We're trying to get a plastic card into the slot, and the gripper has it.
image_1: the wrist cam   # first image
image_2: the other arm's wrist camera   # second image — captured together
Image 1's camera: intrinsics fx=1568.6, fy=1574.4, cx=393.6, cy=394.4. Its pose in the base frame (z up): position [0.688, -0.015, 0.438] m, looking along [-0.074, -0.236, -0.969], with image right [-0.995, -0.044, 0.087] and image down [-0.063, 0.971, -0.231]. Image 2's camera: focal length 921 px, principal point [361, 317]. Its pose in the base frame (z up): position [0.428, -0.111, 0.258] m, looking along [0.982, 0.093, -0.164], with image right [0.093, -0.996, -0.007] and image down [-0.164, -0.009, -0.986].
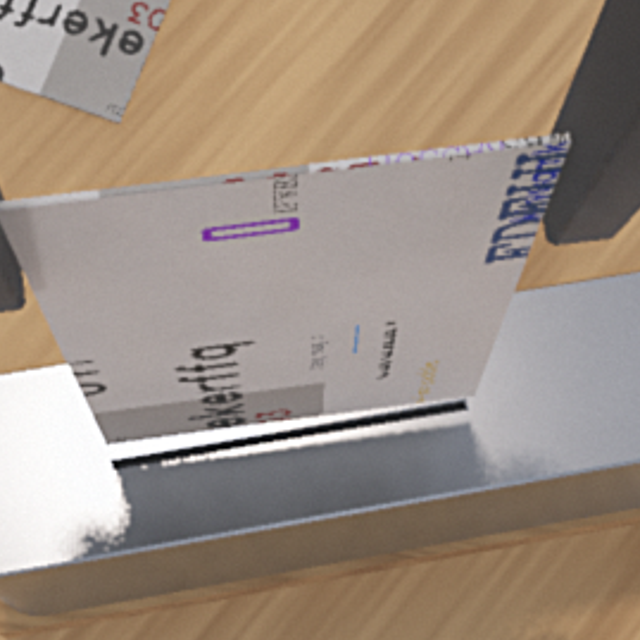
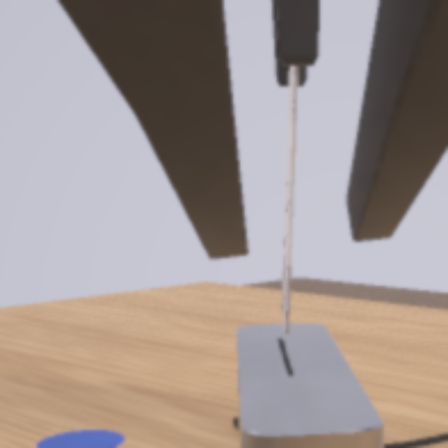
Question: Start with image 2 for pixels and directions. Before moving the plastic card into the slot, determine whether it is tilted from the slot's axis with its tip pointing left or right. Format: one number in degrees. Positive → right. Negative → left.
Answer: -3
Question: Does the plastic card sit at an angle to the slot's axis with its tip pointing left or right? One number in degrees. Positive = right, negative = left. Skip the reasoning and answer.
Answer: -3
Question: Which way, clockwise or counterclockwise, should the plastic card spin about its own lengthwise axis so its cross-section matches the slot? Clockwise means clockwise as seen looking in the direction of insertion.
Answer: counterclockwise
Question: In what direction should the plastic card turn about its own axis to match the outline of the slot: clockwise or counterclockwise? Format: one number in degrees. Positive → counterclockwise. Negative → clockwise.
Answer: +2
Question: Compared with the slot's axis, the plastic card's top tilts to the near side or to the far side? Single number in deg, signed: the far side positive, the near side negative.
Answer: +1
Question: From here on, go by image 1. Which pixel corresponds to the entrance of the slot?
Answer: [291, 434]
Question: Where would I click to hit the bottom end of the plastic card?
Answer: [292, 418]
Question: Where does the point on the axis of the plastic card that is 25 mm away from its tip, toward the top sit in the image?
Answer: [291, 366]
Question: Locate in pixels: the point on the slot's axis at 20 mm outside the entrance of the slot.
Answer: [294, 404]
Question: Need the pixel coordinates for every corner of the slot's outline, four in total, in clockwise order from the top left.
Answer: [117, 459], [459, 400], [461, 409], [118, 468]
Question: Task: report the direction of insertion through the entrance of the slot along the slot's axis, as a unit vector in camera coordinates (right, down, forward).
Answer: [-0.09, 0.23, 0.97]
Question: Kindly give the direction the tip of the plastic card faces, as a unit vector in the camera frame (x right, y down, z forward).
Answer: [-0.06, 0.28, 0.96]
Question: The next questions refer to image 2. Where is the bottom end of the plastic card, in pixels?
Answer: [284, 319]
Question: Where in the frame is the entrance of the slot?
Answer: [285, 354]
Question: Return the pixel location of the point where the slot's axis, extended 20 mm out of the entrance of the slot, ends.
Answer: [283, 286]
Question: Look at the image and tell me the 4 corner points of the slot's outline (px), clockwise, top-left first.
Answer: [277, 338], [282, 338], [293, 375], [288, 375]
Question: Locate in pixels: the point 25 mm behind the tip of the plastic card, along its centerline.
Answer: [287, 231]
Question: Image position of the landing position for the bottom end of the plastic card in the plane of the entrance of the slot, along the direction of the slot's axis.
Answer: [285, 354]
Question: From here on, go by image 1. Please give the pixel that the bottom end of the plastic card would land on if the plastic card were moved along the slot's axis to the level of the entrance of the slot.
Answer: [290, 433]
